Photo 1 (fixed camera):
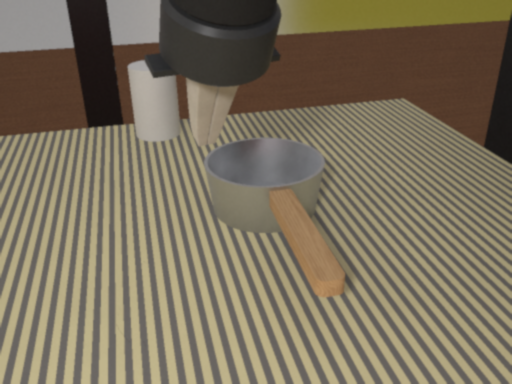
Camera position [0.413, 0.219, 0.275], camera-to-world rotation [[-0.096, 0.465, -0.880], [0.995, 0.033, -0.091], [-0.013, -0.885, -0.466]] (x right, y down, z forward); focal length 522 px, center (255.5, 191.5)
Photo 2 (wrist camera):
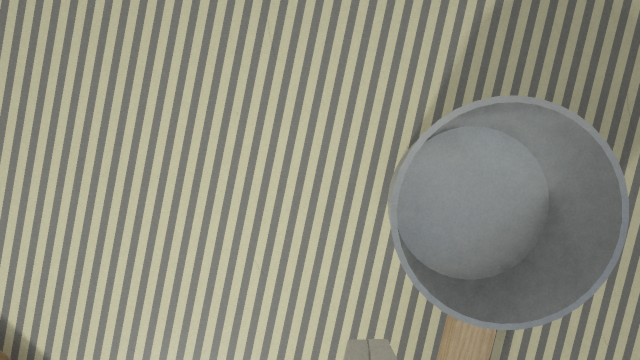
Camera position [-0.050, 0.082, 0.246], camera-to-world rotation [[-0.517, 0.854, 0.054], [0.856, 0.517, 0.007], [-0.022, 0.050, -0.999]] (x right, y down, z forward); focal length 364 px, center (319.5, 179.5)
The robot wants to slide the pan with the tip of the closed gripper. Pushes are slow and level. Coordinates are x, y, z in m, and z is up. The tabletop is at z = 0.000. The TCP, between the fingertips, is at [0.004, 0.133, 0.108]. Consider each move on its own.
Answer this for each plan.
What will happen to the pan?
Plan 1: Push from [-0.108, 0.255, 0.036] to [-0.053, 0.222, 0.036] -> It slides, and turns clockwise by about 25° (seen from above).
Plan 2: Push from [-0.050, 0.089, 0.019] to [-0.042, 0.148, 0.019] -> It slides, and turns counterclockwise by about 20° (seen from above).
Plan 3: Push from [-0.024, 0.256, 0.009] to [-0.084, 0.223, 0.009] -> It slides, and turns counterclockwise by about 20° (seen from above).
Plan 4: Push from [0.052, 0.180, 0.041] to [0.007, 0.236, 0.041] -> It slides, and turns counterclockwise by about 25° (seen from above).
